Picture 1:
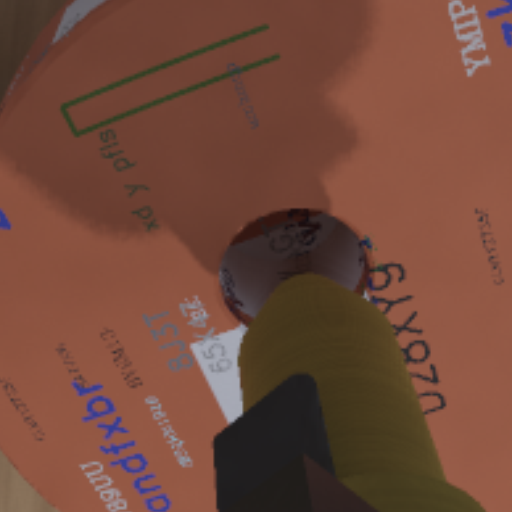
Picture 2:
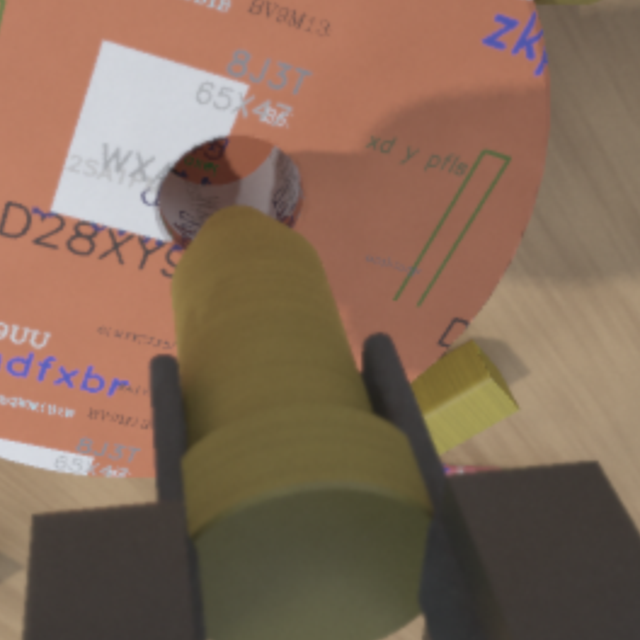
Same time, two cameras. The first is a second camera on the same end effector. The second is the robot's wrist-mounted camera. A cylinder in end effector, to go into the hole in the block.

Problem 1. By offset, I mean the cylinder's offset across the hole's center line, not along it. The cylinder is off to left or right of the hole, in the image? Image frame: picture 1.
Right
